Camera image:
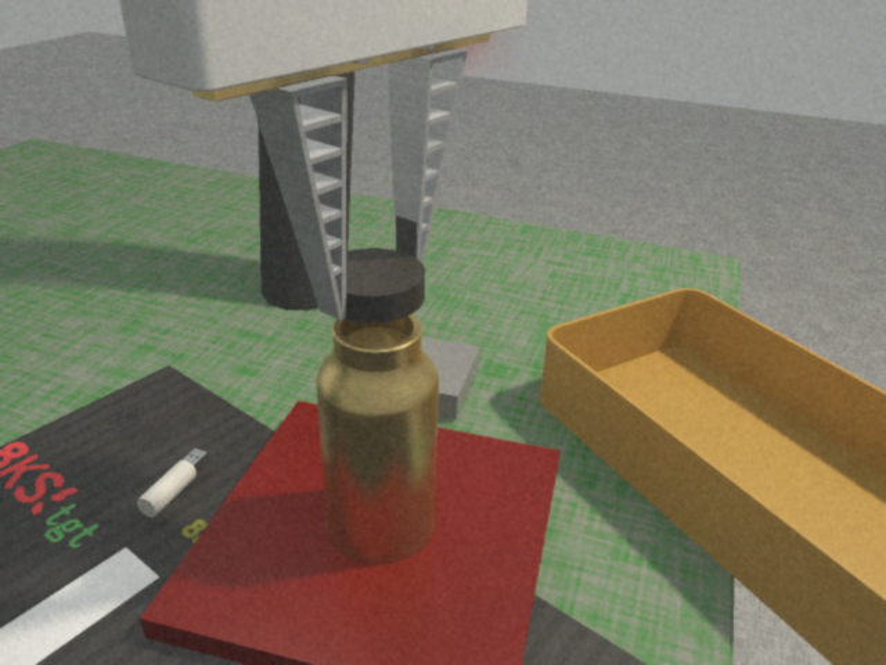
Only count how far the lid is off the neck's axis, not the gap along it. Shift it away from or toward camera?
Toward
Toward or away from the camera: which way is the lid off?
Away from the camera
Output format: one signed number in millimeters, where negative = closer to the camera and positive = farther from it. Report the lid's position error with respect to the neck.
4
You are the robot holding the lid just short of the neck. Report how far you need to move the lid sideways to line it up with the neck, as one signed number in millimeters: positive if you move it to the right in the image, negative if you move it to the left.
+1 mm
